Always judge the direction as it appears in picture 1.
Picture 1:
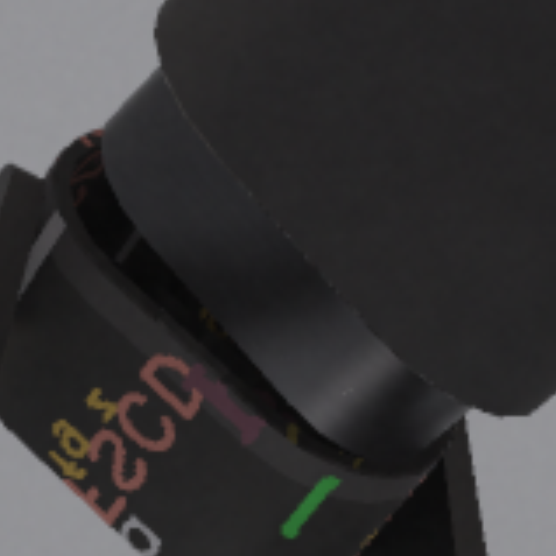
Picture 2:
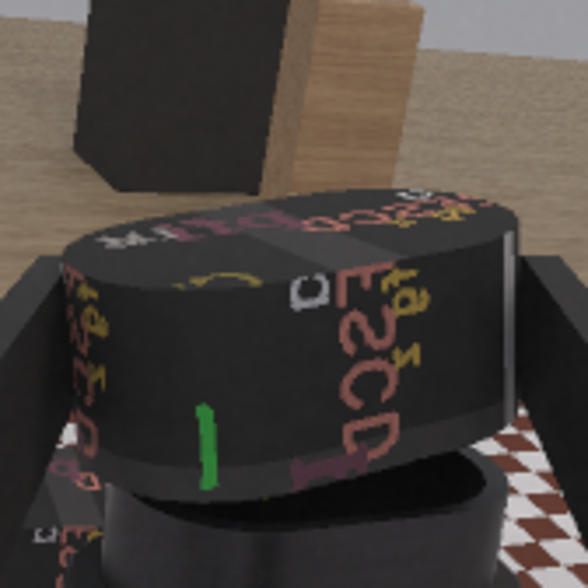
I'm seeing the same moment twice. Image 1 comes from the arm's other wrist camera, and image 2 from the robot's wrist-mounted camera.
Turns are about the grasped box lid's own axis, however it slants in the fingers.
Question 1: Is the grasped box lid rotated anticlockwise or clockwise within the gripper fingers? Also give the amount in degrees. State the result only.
clockwise, 29°
